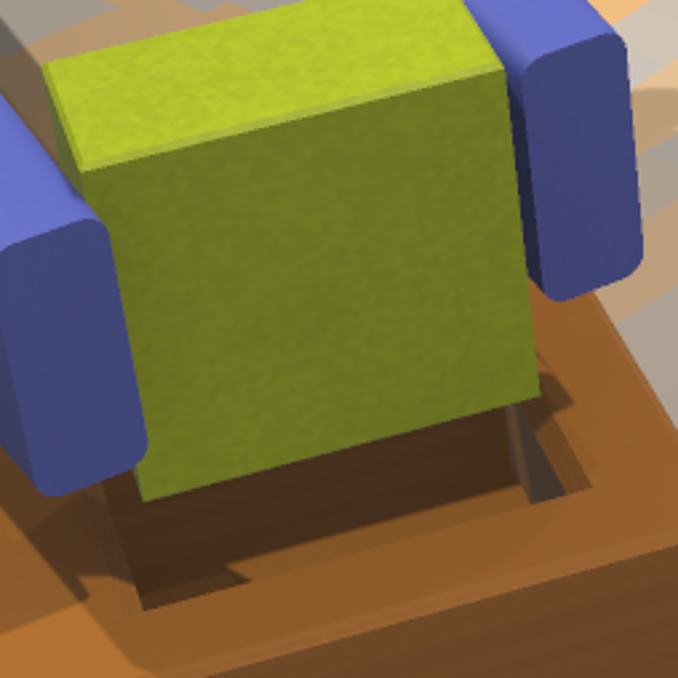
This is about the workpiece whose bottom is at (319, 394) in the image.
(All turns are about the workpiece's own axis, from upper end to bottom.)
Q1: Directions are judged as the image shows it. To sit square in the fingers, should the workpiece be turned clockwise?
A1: No
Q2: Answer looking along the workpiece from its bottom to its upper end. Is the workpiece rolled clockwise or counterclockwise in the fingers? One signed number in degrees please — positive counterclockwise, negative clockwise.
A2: 10
